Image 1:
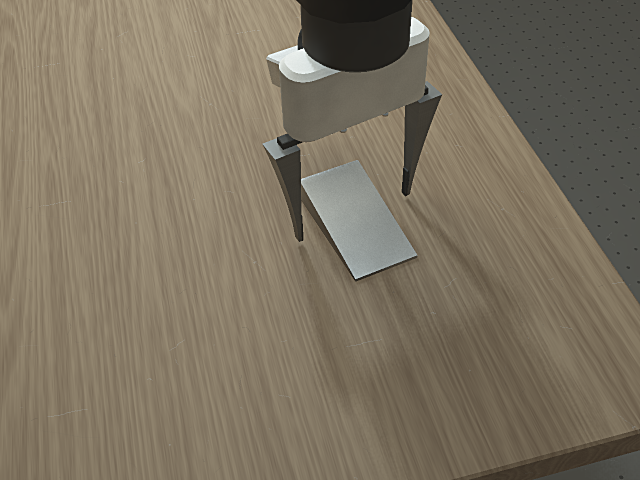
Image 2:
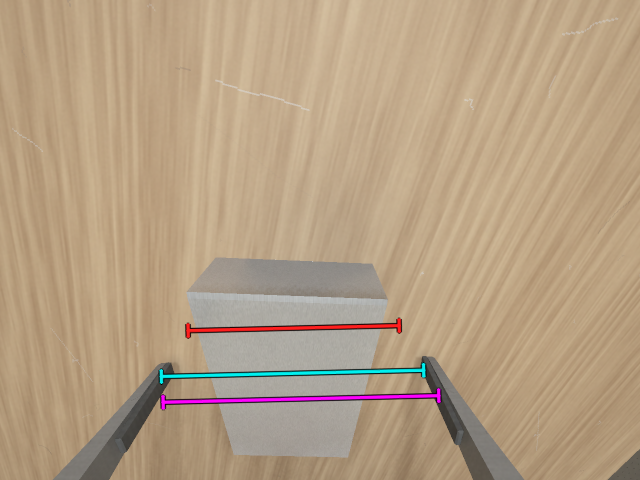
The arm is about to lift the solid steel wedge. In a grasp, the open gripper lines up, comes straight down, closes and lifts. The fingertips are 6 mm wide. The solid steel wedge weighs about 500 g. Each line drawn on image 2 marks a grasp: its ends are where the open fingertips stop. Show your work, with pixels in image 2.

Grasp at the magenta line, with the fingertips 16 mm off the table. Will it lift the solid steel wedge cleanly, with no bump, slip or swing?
Open fingertips: [163, 402] and [438, 395]
Way in: clear.
Between the pads: nothing. They close 2 mm short of it.
Answer: No
